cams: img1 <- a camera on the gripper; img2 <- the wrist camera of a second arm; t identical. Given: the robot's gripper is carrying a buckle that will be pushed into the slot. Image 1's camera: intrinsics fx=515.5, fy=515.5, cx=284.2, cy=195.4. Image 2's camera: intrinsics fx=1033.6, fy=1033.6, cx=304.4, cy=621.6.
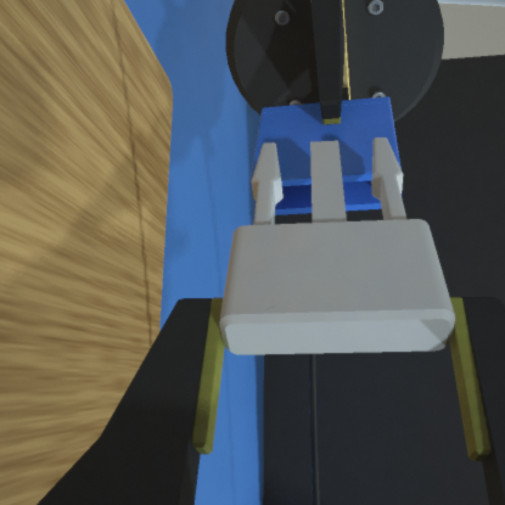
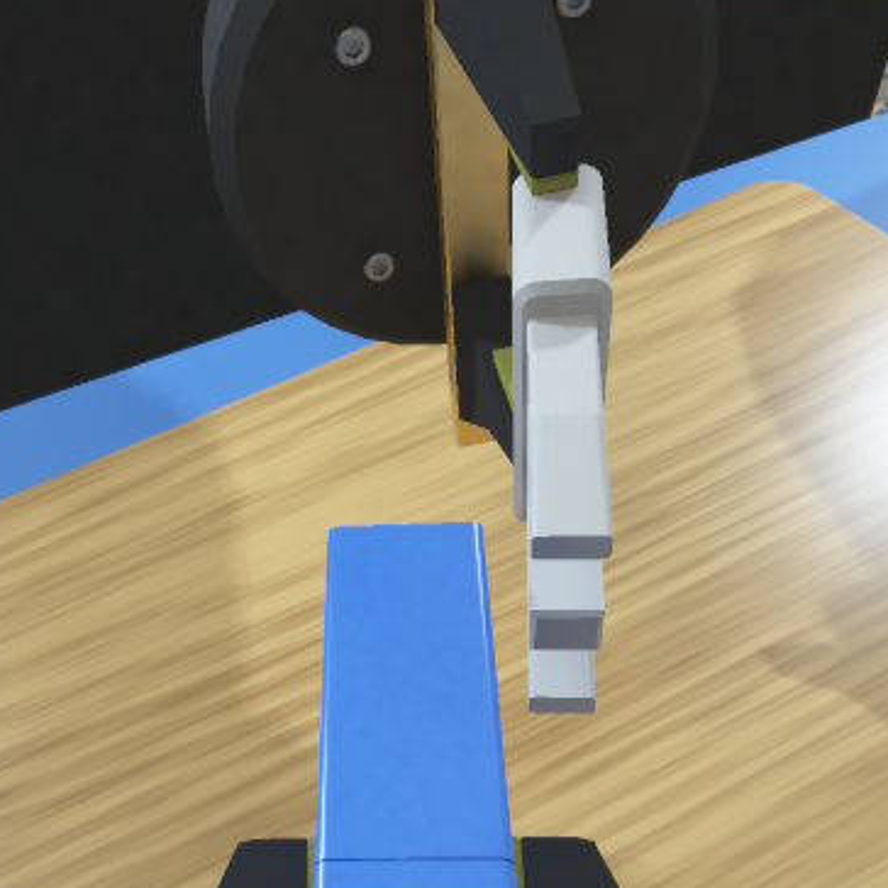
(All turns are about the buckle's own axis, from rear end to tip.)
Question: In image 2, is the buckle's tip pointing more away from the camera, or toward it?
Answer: toward
